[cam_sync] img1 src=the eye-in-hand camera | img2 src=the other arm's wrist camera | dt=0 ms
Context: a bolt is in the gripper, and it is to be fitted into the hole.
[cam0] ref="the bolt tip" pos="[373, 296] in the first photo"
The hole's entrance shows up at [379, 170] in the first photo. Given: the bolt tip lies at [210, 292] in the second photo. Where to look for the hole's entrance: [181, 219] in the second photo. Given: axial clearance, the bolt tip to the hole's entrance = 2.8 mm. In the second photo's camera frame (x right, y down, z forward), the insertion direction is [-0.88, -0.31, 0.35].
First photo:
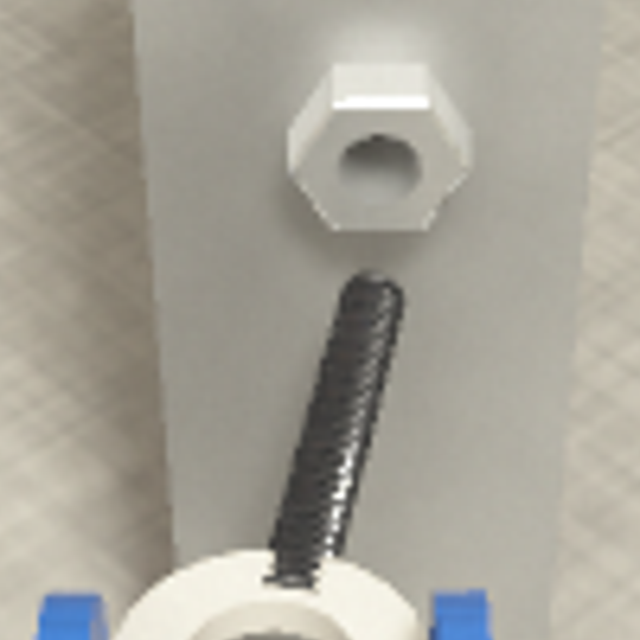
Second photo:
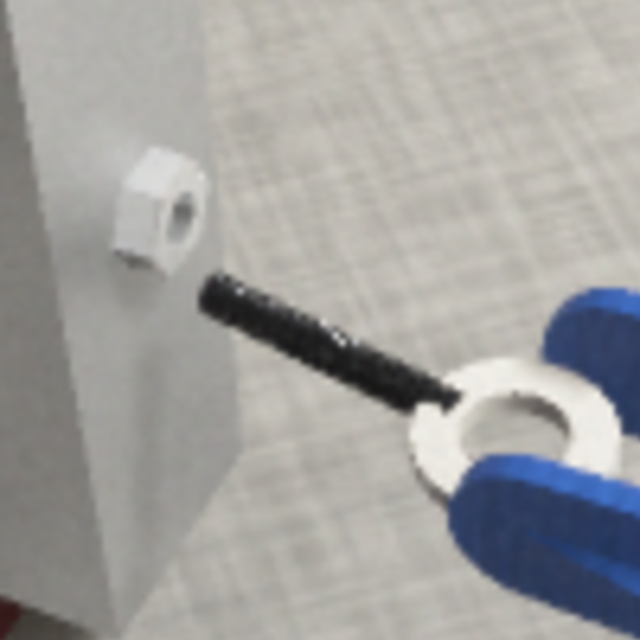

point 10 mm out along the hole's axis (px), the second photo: [267, 245]
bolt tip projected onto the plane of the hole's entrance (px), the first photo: [373, 272]

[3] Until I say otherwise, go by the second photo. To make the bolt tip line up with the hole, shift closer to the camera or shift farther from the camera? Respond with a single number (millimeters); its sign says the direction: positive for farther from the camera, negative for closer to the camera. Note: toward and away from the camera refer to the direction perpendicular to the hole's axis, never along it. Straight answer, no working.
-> -6.6
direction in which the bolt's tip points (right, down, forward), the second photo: [-0.78, -0.44, 0.44]

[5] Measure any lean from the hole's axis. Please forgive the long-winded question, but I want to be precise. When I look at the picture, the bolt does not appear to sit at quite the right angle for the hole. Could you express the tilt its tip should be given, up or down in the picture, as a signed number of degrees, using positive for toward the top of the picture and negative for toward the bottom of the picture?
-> -8°

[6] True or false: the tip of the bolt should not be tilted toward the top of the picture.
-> True
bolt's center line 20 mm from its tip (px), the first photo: [323, 482]

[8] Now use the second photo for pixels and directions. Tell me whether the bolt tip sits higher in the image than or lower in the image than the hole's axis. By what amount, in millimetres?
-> 6.4 mm lower

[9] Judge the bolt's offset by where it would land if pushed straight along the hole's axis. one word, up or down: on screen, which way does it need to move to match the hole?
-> up
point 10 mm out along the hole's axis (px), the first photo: [381, 259]
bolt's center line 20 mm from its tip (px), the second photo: [363, 368]
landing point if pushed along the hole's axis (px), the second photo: [187, 284]

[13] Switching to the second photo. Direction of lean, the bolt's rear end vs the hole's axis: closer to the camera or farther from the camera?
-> closer

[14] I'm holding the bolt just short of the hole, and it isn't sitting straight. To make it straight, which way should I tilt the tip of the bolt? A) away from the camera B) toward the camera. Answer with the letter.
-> B
